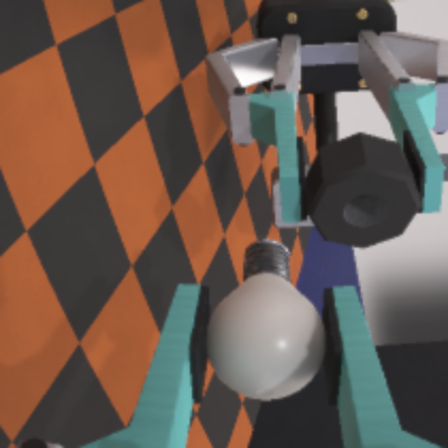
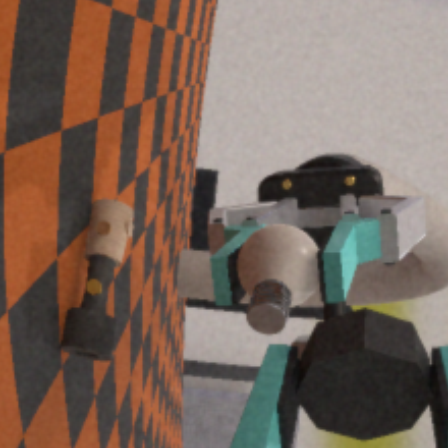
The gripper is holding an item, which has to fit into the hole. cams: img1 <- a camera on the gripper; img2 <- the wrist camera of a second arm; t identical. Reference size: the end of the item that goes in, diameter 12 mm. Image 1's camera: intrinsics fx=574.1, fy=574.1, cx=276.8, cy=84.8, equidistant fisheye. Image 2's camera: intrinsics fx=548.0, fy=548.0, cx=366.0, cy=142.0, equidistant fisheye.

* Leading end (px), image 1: (266, 253)
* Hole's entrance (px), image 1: (366, 211)
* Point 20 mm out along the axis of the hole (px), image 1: (375, 265)
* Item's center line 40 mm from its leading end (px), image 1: (265, 386)
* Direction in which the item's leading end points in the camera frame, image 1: [-0.01, -0.52, 0.85]
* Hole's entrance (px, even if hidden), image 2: (365, 356)
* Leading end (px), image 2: (266, 319)
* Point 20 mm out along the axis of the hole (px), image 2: (365, 309)
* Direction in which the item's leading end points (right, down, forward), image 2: [0.00, 0.35, -0.94]
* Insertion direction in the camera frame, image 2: [0.00, 0.35, -0.94]
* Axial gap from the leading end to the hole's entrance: 0.0130 m
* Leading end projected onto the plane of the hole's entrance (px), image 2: (258, 350)
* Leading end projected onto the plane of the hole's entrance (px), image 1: (267, 218)
